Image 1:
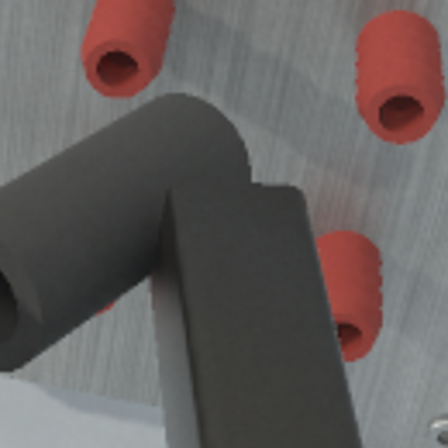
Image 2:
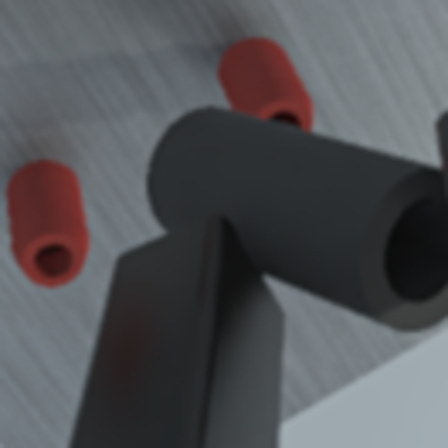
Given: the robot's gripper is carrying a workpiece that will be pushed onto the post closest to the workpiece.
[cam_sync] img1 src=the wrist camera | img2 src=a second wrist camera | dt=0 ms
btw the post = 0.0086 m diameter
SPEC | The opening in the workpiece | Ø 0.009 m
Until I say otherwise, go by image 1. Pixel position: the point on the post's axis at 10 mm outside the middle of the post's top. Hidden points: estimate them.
[103, 116]

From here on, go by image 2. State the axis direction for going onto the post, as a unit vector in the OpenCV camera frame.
[-0.22, -0.38, 0.90]

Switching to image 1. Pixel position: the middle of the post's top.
[117, 69]

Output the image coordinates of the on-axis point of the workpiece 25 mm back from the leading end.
[32, 260]

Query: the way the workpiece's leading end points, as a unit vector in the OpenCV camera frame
[0.66, -0.37, 0.65]

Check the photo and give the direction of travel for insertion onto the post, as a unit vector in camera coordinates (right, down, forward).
[0.24, -0.53, 0.82]

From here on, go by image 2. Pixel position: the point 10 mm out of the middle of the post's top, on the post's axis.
[303, 172]

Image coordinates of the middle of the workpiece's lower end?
[203, 174]

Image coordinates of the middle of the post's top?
[282, 128]

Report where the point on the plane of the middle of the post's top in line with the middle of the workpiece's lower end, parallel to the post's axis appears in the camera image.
[191, 138]

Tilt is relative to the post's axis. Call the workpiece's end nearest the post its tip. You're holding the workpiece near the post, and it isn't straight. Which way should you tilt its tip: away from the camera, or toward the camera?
toward

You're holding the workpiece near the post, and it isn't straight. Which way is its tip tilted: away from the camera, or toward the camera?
away

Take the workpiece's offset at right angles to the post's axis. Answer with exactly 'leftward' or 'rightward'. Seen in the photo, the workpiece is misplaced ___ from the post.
leftward

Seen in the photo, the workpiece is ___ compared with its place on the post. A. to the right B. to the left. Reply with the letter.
B

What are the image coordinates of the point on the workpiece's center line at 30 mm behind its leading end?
[402, 242]

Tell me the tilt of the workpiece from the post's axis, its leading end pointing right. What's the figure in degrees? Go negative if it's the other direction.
-28

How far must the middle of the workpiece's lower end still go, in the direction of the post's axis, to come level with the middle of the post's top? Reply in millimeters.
7.8 mm

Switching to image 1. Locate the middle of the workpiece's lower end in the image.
[190, 159]

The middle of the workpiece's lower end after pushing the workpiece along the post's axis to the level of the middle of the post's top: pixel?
[197, 121]
